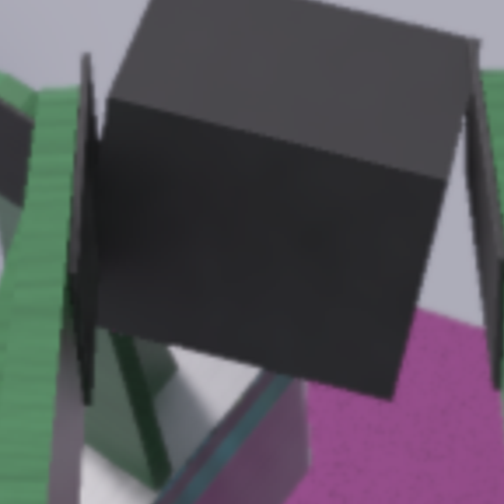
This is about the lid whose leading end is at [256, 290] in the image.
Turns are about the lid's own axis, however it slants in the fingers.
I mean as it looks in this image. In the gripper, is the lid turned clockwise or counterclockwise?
clockwise
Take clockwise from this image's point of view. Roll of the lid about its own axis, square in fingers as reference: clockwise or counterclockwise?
clockwise
